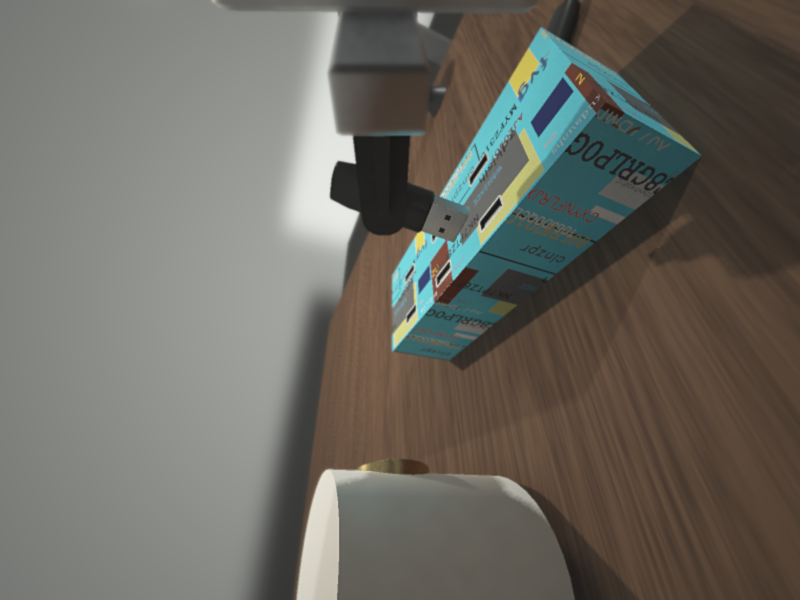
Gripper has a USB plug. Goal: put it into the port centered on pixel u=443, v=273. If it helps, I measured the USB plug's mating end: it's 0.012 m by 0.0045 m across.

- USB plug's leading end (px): (461, 225)
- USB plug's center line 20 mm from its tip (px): (404, 205)
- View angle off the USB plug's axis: 80°
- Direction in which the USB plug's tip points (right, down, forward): [0.95, 0.31, 0.08]
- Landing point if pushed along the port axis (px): (495, 236)

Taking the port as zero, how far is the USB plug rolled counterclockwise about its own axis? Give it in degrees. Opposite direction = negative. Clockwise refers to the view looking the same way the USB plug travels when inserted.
0

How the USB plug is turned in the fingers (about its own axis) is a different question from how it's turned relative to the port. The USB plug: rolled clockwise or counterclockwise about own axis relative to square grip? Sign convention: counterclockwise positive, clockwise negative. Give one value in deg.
1

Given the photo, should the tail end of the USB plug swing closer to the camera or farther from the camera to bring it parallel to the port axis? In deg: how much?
15° closer

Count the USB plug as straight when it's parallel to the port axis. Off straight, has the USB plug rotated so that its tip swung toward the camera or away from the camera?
Toward the camera

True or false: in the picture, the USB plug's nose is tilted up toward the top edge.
False

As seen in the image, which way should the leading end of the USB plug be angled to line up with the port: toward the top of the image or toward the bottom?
top

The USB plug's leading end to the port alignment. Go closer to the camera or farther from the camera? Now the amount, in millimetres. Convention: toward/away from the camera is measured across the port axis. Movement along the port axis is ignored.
31 mm farther

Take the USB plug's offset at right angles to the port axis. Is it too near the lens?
Yes

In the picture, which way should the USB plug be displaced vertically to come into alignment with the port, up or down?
Down

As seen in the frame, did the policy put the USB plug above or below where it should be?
Above
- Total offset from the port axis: 37 mm
